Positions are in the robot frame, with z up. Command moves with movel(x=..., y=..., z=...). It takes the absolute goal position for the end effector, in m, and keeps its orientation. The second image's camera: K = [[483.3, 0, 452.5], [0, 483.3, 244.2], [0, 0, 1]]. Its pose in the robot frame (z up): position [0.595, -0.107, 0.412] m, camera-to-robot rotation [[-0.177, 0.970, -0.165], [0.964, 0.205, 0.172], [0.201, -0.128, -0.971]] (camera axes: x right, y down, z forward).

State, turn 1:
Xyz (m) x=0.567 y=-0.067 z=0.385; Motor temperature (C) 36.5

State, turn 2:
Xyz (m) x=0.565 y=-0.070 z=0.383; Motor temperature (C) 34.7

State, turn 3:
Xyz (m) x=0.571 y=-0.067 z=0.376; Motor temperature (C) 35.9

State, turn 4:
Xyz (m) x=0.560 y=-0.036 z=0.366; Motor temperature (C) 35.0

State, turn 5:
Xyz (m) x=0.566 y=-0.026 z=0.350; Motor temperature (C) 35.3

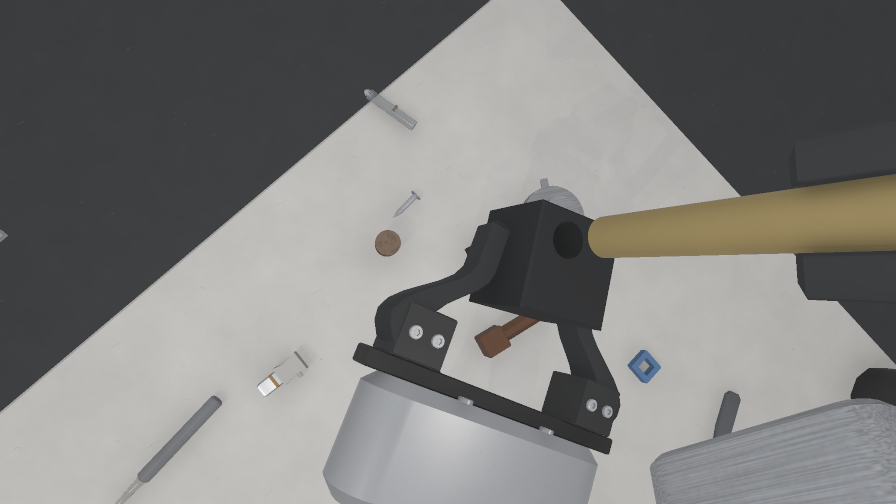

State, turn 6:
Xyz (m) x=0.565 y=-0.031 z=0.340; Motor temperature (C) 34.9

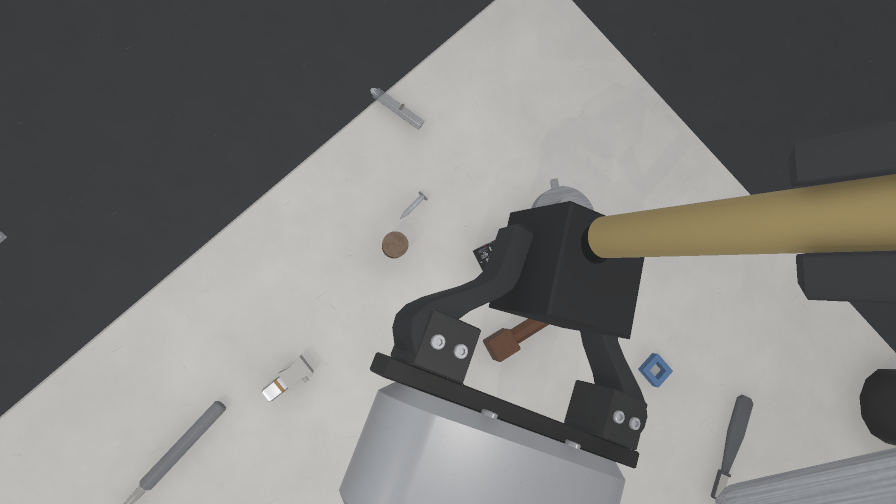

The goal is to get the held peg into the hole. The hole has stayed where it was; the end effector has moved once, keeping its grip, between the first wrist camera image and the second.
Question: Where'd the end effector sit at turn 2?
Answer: x=0.565 y=-0.070 z=0.383

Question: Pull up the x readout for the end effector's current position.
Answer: 0.565
